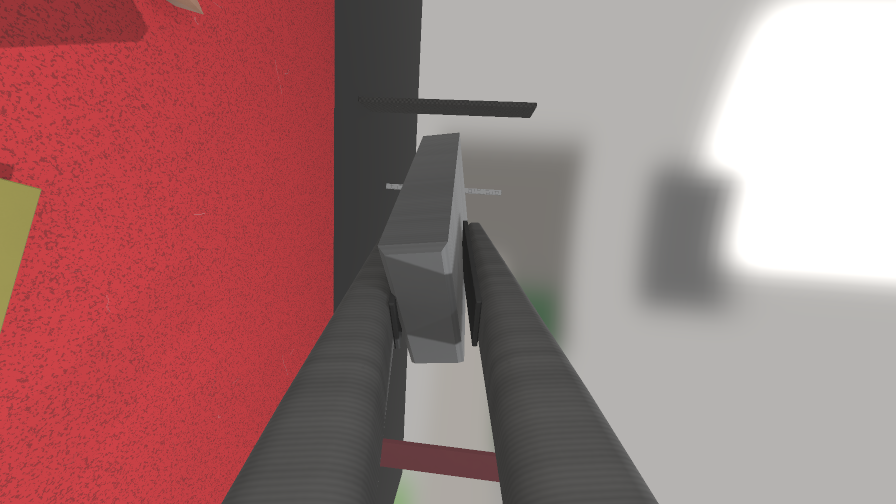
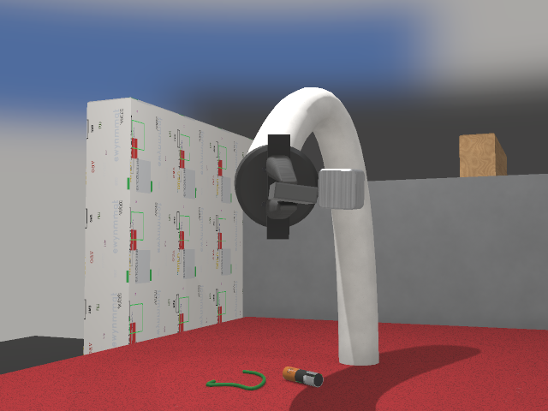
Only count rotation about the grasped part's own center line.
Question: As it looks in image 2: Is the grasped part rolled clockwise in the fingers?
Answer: yes
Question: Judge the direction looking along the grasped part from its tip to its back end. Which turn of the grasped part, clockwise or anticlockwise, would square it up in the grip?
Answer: anticlockwise
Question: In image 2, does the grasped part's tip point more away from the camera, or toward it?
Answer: toward
